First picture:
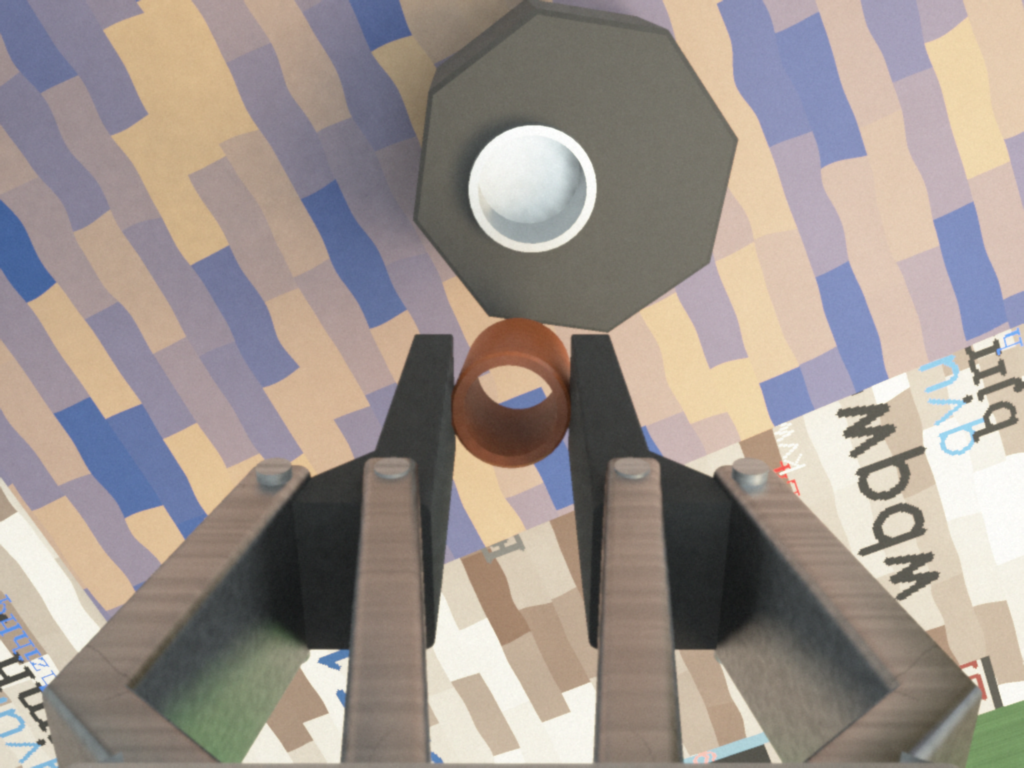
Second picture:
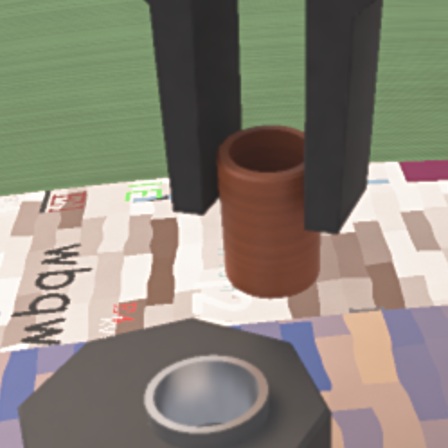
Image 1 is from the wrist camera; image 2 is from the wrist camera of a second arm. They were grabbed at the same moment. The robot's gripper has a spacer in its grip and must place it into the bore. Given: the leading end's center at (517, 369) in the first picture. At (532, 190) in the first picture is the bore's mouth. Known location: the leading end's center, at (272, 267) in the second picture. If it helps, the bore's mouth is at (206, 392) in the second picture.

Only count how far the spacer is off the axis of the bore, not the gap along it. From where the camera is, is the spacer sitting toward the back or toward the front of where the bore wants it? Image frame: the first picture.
back
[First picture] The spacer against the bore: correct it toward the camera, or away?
toward the camera
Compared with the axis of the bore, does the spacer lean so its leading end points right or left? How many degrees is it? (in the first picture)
3.4° right
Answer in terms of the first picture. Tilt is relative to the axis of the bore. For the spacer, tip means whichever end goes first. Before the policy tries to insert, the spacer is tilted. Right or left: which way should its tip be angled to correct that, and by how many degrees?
Left, 3.4 degrees
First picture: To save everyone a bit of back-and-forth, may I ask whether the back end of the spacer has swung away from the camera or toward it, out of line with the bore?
Toward
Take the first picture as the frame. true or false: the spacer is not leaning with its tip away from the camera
false
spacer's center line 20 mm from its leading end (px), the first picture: (512, 396)
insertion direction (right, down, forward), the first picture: [-0.03, -0.38, 0.92]
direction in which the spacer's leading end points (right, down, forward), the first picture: [0.05, -0.25, 0.97]
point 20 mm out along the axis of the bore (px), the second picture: (195, 307)
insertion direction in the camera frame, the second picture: [0.06, 0.74, 0.67]
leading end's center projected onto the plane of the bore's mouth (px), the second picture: (274, 304)
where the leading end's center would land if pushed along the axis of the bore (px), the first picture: (516, 352)
